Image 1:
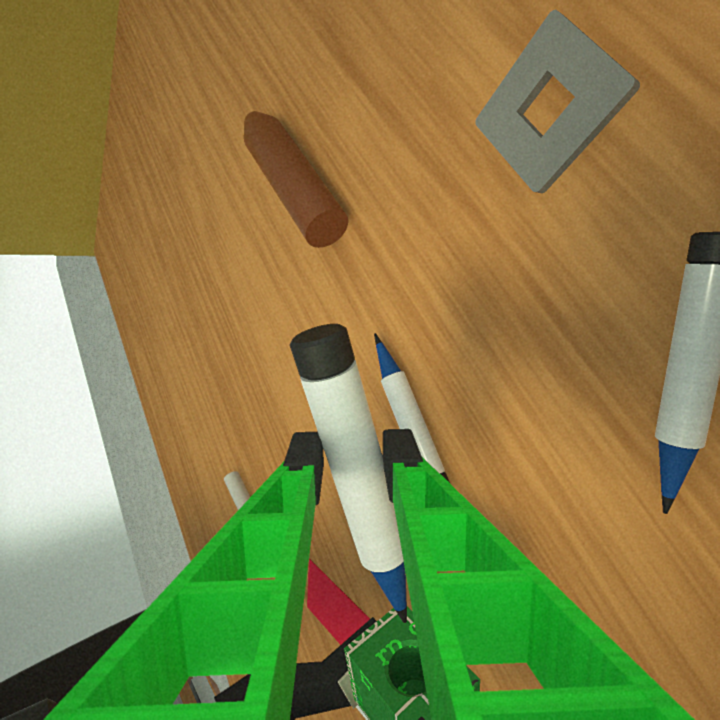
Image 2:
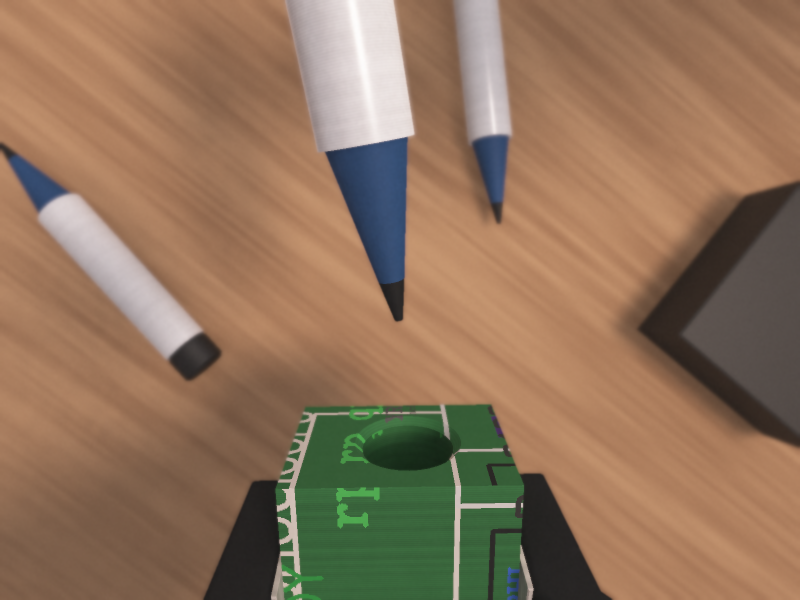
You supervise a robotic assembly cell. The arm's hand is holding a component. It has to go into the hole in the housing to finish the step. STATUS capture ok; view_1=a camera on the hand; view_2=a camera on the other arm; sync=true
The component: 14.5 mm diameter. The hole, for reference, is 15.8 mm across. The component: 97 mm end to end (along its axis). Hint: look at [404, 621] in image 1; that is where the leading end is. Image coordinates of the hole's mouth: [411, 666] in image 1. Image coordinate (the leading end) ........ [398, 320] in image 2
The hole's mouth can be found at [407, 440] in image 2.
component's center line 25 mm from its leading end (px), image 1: [386, 560]
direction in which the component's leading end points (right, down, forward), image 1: [0.25, 0.91, 0.34]
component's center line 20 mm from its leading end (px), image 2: [376, 198]
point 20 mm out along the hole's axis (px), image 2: [407, 331]
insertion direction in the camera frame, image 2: [0.01, 0.97, 0.25]
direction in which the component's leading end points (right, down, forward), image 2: [0.17, 0.94, 0.31]
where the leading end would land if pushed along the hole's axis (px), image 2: [400, 440]
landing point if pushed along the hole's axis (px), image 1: [409, 663]
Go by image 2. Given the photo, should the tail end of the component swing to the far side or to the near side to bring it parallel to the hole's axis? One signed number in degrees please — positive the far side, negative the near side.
4
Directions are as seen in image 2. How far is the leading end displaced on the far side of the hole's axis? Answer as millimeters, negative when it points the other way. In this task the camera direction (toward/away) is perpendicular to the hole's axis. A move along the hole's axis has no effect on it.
0
